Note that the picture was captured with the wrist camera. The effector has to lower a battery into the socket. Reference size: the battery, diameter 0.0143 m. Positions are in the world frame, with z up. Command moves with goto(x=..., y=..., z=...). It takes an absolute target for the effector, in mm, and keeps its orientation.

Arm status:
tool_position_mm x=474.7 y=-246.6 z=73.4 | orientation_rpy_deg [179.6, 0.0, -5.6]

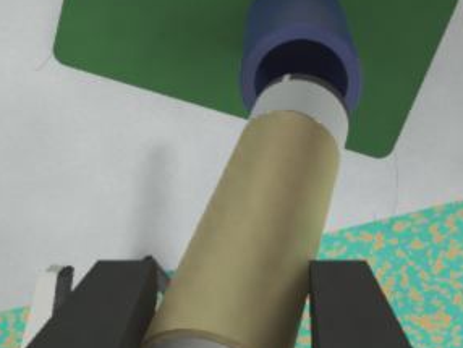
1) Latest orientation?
[179.6, 0.0, -5.6]
